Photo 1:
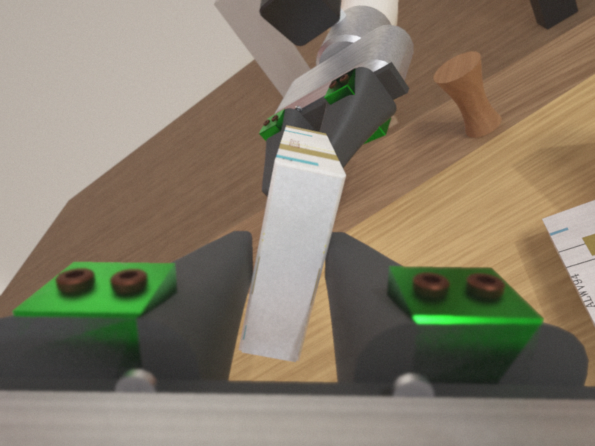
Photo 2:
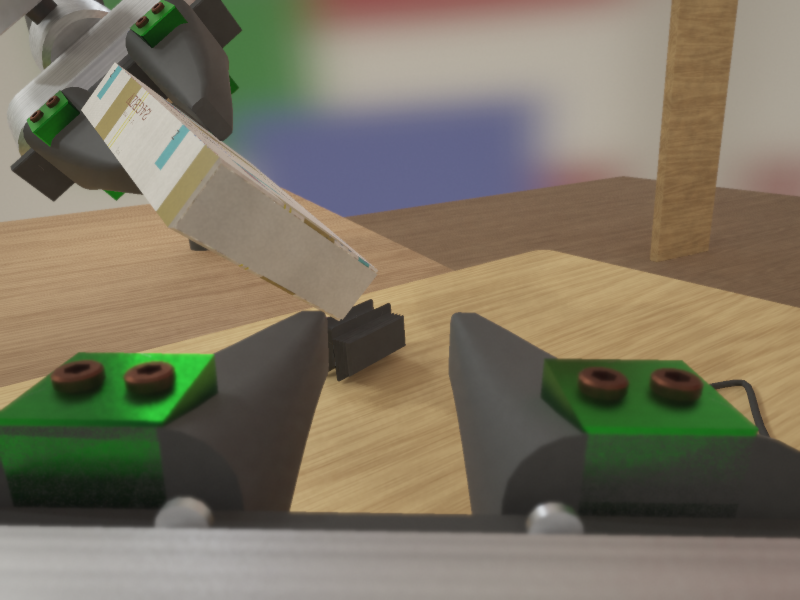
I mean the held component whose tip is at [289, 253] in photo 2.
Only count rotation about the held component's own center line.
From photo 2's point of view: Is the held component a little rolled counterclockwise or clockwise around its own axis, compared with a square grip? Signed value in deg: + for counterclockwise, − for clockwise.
11
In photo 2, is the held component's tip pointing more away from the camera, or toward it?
Toward
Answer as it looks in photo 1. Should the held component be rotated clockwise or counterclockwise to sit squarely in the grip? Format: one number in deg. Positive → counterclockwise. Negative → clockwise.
11
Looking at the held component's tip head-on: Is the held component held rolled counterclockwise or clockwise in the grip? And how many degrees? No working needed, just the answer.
Counterclockwise, 11°
